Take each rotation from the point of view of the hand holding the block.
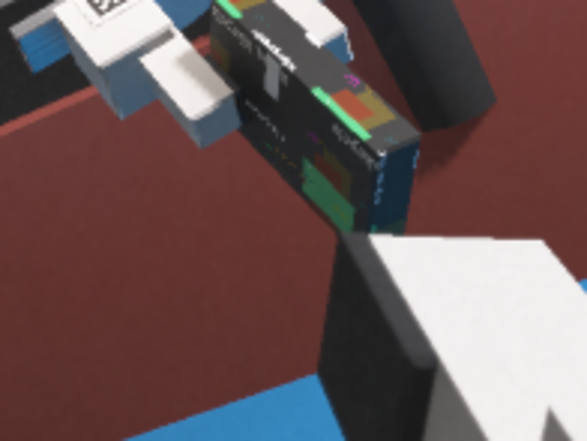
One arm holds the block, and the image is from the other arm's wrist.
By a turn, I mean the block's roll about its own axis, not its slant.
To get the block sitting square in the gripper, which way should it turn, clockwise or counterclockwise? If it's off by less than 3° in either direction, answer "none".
clockwise
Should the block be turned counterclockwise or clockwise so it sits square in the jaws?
clockwise
